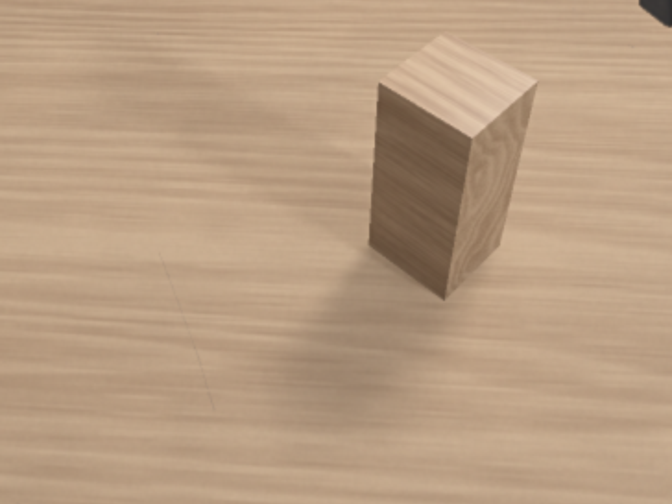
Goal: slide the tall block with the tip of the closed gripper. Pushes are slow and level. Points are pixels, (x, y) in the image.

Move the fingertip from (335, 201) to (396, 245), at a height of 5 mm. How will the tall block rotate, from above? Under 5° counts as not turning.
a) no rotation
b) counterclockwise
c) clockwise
b
